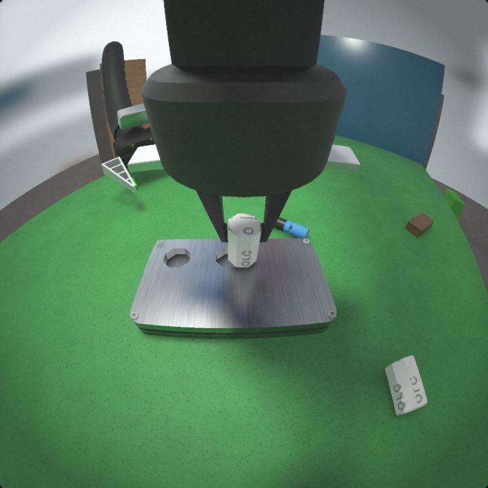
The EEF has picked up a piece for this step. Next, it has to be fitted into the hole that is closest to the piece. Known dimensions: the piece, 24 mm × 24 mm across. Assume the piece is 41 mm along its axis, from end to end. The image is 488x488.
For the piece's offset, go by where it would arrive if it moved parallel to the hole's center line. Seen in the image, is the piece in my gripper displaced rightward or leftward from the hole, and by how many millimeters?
Rightward, 11 mm
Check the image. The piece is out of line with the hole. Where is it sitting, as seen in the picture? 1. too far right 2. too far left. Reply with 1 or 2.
1
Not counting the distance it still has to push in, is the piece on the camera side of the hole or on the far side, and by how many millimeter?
On the camera side, 3 mm.
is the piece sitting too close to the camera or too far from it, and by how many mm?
too close to the camera, 3 mm
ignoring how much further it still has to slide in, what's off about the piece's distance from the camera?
it's too close
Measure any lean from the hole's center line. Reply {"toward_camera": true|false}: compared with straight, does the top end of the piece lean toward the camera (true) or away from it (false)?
{"toward_camera": true}
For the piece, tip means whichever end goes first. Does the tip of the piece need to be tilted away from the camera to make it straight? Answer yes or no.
no
